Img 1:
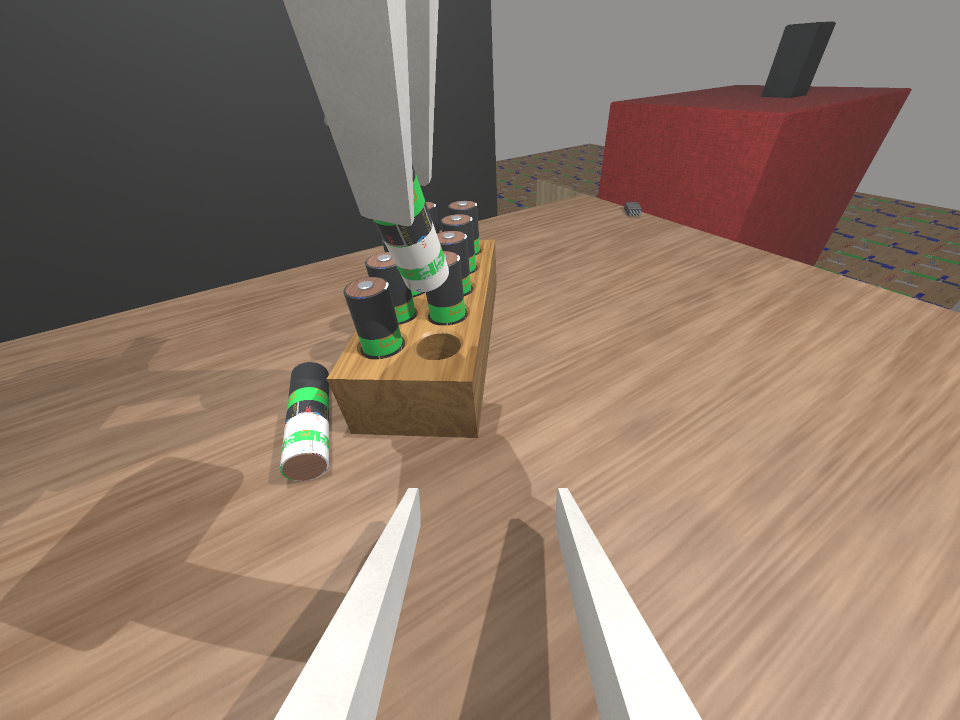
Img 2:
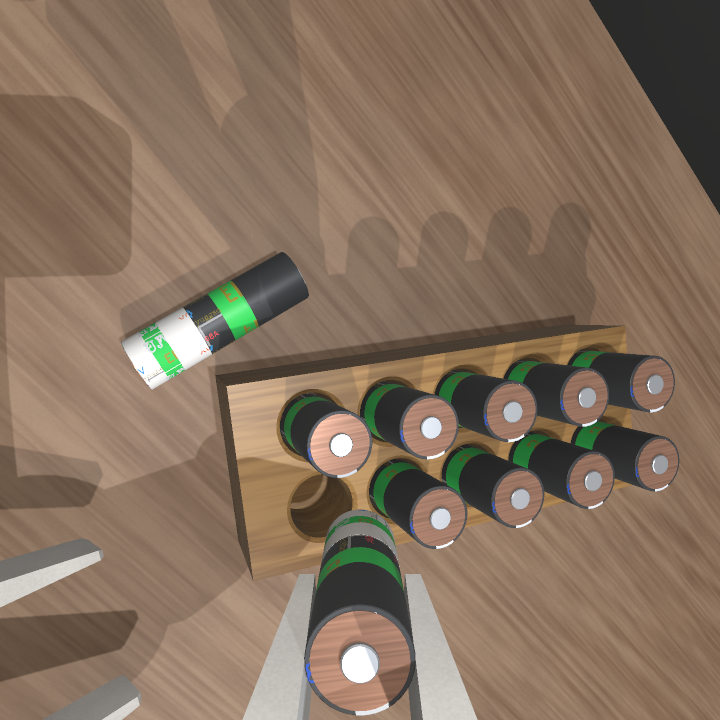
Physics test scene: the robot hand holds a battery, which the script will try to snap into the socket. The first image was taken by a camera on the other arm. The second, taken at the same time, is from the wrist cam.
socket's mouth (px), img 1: [438, 344]
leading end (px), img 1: [427, 275]
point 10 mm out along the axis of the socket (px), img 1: [435, 328]
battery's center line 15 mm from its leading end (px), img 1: [416, 250]
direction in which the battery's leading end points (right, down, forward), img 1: [0.17, 0.53, 0.83]
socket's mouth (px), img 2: [323, 507]
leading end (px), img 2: [359, 543]
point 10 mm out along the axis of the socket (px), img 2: [330, 515]
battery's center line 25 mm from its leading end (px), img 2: [359, 573]
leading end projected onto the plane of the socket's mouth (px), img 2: [325, 505]
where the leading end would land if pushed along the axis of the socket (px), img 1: [438, 342]
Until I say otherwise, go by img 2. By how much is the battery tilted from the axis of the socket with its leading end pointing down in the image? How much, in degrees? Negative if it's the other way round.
3
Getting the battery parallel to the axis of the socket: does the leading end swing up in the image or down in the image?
up
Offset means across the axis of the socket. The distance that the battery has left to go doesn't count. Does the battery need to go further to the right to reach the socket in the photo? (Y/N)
N
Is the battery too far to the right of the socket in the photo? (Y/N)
Y
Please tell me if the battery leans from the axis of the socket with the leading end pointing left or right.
right
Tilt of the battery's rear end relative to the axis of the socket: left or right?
left
